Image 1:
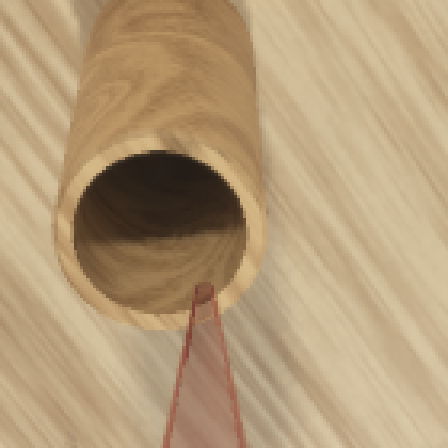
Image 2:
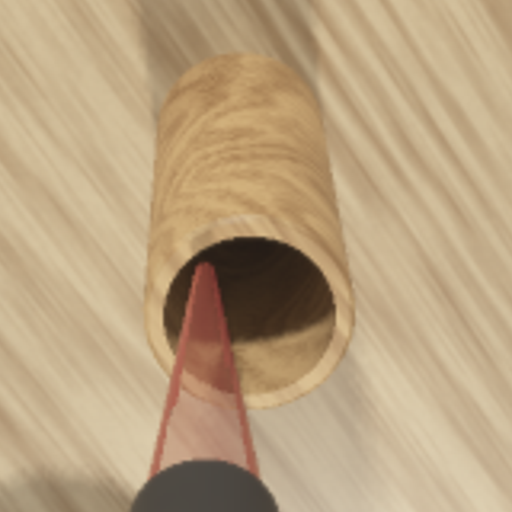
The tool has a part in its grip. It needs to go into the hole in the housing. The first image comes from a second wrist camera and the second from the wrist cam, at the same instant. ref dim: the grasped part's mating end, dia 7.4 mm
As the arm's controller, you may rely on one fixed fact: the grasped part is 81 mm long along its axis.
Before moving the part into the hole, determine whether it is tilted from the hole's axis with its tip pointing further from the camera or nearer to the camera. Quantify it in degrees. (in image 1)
0°

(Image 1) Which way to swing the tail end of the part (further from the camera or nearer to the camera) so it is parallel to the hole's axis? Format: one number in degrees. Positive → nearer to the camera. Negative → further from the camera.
0

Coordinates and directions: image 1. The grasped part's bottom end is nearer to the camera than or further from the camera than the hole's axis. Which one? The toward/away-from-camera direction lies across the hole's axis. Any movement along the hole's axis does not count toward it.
further

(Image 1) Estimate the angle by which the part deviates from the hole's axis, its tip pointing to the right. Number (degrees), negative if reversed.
0

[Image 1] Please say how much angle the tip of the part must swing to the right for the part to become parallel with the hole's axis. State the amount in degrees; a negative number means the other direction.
0
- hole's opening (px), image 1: (159, 234)
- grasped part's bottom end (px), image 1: (204, 290)
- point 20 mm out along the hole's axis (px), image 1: (153, 348)
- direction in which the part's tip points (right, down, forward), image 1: [0.00, -0.47, 0.88]
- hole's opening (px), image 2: (249, 317)
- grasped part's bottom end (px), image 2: (204, 272)
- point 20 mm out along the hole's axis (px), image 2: (255, 436)
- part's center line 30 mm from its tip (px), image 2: (204, 459)
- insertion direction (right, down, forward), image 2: [0.00, -0.47, 0.88]
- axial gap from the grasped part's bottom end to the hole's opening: 1.1 mm
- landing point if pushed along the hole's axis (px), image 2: (204, 266)
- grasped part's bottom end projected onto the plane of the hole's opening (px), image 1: (204, 284)
